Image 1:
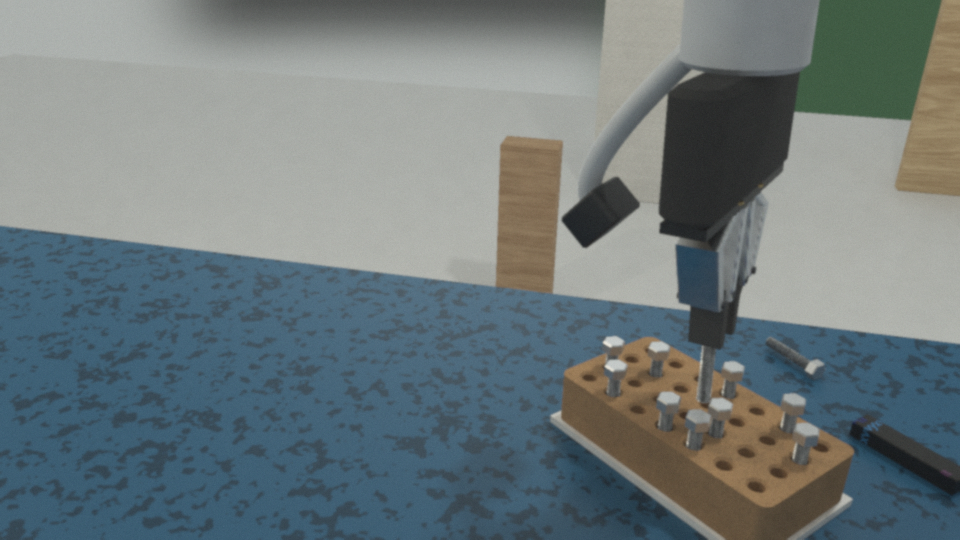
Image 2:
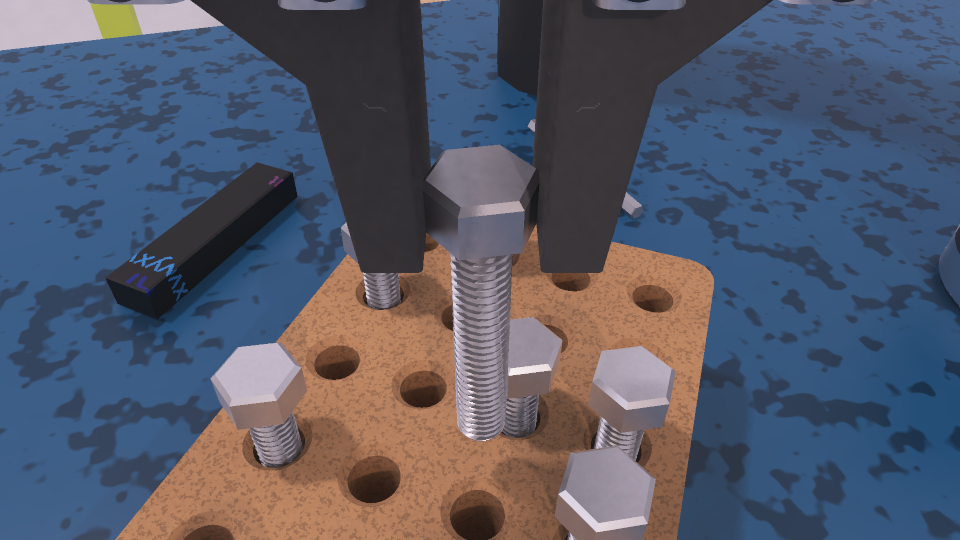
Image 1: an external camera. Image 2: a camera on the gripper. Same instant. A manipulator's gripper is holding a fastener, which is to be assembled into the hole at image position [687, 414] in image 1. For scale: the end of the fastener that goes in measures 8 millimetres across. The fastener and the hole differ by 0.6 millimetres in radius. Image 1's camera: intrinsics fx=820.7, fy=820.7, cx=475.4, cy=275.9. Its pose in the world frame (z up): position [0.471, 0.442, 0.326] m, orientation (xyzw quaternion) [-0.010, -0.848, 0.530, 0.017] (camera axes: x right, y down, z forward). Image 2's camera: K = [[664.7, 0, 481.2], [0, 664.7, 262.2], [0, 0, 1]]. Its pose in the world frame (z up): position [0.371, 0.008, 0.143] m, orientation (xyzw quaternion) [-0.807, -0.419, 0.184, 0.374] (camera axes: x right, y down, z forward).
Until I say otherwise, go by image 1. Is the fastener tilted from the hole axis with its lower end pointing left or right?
right
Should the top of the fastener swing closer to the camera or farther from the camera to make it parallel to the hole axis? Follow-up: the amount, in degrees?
2° closer
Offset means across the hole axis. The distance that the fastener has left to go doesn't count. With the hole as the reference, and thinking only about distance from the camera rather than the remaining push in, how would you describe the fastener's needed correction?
Further from the camera
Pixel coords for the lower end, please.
(703, 400)
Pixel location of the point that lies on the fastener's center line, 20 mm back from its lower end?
(706, 370)
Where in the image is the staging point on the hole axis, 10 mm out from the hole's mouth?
(689, 400)
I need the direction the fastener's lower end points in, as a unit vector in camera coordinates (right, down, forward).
[0.01, 0.92, 0.40]
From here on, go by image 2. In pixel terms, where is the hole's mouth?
(477, 510)
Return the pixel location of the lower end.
(481, 421)
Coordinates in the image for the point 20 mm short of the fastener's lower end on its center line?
(481, 342)
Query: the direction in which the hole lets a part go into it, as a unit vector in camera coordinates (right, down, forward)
[-0.02, 0.76, 0.65]
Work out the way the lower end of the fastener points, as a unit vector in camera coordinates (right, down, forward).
[0.00, 0.72, 0.69]
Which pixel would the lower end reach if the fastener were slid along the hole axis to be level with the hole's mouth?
(480, 467)
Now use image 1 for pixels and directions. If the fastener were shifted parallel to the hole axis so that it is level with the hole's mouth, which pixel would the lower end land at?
(700, 419)
